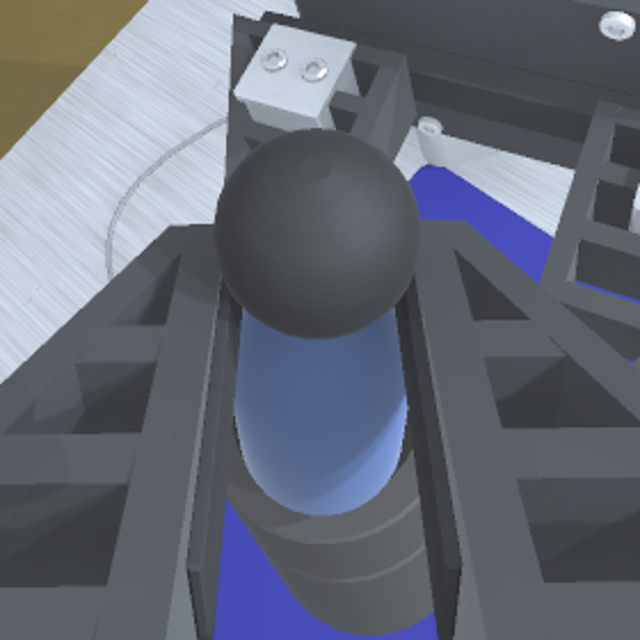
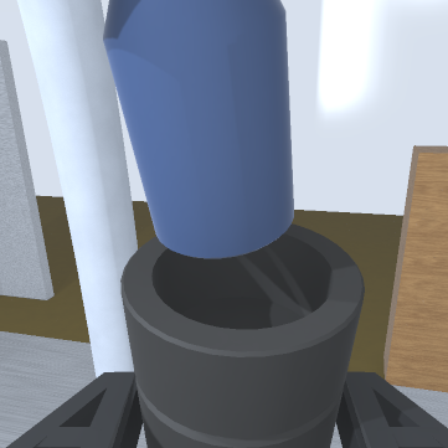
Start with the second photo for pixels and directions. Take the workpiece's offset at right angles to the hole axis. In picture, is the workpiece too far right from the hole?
No

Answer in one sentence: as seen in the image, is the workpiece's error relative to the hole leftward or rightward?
Its error is leftward.

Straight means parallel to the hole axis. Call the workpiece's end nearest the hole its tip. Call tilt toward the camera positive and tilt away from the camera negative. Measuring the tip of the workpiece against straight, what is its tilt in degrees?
-3.6°

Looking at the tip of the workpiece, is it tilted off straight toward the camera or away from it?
Away

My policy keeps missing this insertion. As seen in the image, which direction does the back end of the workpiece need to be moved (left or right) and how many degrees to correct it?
Right, 7.6 degrees

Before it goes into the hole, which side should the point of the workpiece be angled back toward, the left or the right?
It should be angled back toward the left.

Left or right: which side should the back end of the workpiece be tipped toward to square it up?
Right

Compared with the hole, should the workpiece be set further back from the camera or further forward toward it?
Further forward
